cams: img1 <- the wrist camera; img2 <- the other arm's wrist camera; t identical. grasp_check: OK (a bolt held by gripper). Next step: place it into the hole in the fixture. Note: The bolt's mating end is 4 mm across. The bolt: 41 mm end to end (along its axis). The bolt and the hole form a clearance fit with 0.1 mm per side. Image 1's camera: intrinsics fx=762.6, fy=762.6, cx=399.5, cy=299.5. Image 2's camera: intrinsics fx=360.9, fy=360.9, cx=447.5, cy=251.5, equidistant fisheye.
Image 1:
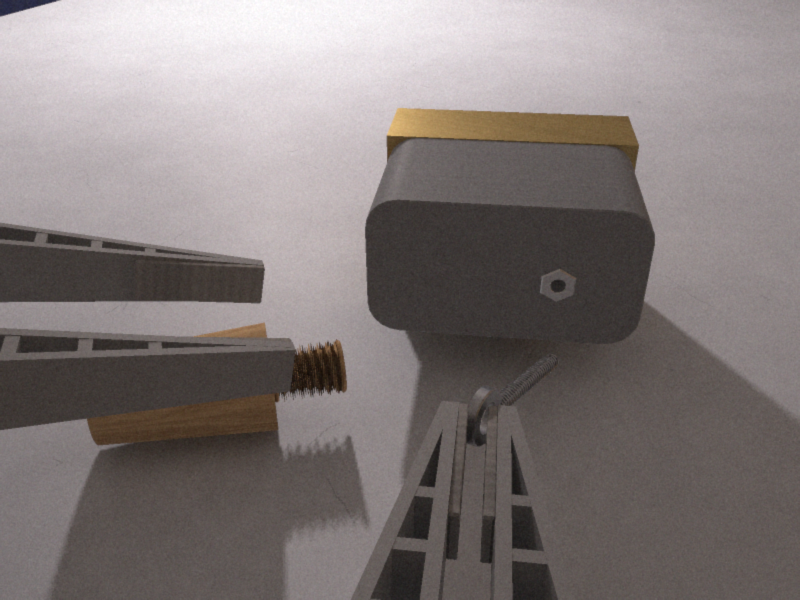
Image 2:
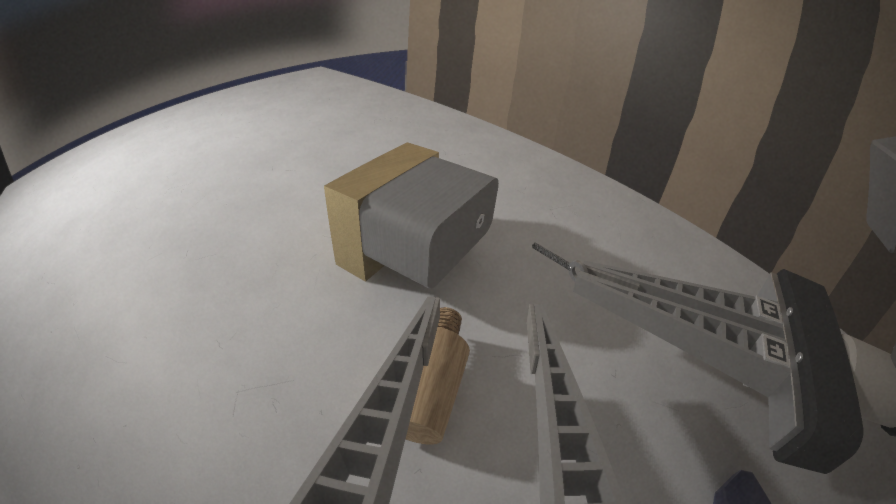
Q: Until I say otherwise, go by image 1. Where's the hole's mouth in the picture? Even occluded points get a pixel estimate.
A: (558, 286)

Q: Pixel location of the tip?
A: (551, 360)

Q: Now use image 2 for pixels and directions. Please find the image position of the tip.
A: (534, 245)

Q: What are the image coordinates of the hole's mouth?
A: (480, 221)

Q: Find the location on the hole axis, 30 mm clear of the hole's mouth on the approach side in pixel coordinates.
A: (524, 239)

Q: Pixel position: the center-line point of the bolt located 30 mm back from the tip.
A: (571, 267)

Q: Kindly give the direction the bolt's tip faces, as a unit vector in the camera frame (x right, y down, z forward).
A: [-0.51, -0.41, 0.75]

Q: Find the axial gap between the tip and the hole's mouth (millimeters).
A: 37.1 mm

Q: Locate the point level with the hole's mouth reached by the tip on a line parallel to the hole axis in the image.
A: (478, 222)

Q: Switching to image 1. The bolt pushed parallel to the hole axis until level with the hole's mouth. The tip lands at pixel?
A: (546, 281)

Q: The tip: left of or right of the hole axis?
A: left

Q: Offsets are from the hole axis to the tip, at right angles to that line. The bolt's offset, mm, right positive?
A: -3.0 mm

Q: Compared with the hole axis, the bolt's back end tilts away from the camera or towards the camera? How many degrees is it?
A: towards, 17.7°

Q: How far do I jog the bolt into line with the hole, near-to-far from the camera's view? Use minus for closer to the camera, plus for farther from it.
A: +2.0 mm

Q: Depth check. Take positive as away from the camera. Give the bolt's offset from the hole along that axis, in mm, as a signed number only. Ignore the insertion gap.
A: -2.0
